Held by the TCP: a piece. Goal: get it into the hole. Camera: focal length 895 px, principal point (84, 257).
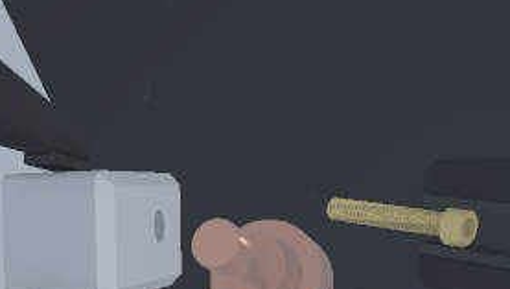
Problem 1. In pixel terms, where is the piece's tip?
(333, 208)
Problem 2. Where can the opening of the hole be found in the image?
(161, 226)
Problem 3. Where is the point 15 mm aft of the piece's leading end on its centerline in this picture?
(408, 219)
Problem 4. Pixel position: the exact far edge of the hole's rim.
(167, 226)
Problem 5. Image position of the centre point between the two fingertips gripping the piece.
(428, 221)
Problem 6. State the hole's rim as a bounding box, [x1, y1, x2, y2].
[155, 210, 167, 242]
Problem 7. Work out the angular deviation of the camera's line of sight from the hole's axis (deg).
69
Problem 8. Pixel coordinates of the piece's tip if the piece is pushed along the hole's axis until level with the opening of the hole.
(196, 210)
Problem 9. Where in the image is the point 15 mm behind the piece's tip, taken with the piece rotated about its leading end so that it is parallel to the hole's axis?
(423, 207)
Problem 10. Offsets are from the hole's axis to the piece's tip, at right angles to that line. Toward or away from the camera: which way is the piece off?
Away from the camera
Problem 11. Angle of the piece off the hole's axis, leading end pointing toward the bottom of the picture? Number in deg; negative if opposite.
-8
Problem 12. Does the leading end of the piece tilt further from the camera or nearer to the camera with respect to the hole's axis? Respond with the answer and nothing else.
further
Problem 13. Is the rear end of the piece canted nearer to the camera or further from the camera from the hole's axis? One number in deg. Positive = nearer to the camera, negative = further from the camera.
26
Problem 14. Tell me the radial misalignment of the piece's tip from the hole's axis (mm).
18.5
